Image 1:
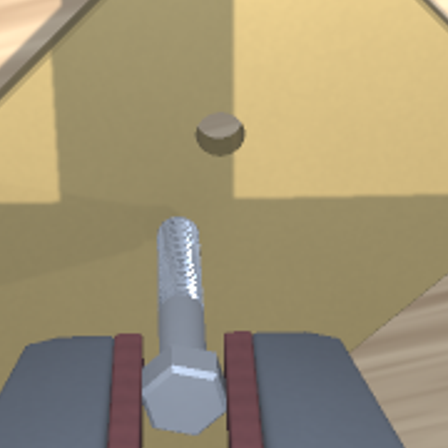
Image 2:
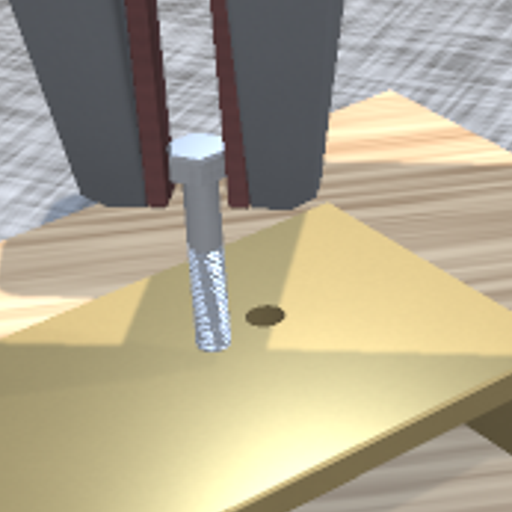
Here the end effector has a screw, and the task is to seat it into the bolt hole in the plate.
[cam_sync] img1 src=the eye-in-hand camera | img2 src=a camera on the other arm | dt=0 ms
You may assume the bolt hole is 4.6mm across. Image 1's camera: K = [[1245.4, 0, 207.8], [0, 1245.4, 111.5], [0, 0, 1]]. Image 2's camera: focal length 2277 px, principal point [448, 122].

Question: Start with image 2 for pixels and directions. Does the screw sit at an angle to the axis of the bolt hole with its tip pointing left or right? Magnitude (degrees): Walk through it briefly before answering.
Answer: Tip at [213, 343]
20 mm back along its center line: [200, 184]
If it were straight, that would be at [198, 184]
The difference has a component of 1.6 px right
At about 9.47 px/mm, that's 1.6 / 9.47 = 0.2 mm
Its tail end leans asin(0.2 / 20) = 1° that way, so its tip points left
Final answer: Left, 1°
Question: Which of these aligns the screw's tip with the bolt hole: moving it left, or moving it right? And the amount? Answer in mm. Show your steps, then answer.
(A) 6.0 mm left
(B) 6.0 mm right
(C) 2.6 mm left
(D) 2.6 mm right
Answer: Tip at [213, 343], bolt hole at [265, 316]
Gap along the axis ≈ 2.1 mm
Pushed straight in, it lands at [215, 359]
Its miss has a component of 53.9 px left
Scale that way ≈ 8.94 px/mm
Offset = 53.9 / 8.94 = 6.0 mm
Final answer: B
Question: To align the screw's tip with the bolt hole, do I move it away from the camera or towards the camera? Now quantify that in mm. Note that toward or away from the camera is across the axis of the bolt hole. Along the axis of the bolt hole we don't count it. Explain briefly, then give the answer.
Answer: Image 2: tip at [213, 343], bolt hole at [265, 316]
Image 1: tip at [178, 233], bolt hole at [220, 134]
Let g be the gap along the axis, d the offset away from image 2's camera, and s the offset to the right in image 2
s ≈ -6.0 mm
In image 2 it looks -2.5 mm out along the axis: 0.85 g + 0.52 d + 0.01 s = -2.5
In image 1 it looks 8.9 mm out along the axis: 0.46 g - 0.88 d - 0.12 s = 8.9
Solving: g = 2.1 mm, d = -8.2 mm
Final answer: Away, 8.2 mm
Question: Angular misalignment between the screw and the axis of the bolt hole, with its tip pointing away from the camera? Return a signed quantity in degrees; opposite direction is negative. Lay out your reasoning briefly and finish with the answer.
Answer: Tip at [213, 343]
20 mm back along its center line: [200, 184]
If it were straight, that would be at [198, 184]
The difference has a component of 0.2 px towards the camera
At about 4.46 px/mm, that's 0.2 / 4.46 = 0.0 mm
Its tail end leans asin(0.0 / 20) = 0° that way
Final answer: 0
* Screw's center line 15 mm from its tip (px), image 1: [181, 328]
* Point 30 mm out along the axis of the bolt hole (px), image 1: [238, 328]
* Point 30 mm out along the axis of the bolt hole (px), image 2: [246, 79]
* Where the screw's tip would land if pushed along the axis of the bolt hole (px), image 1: [177, 221]
